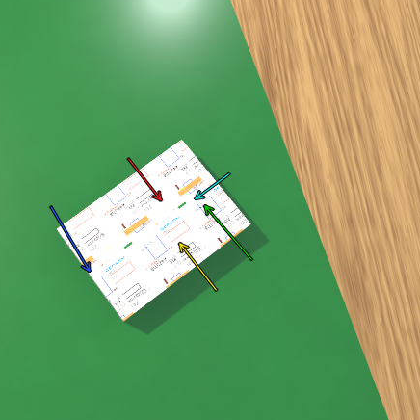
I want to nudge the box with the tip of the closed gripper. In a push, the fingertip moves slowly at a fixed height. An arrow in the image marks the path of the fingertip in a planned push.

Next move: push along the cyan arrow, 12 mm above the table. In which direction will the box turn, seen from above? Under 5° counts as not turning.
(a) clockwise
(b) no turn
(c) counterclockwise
b
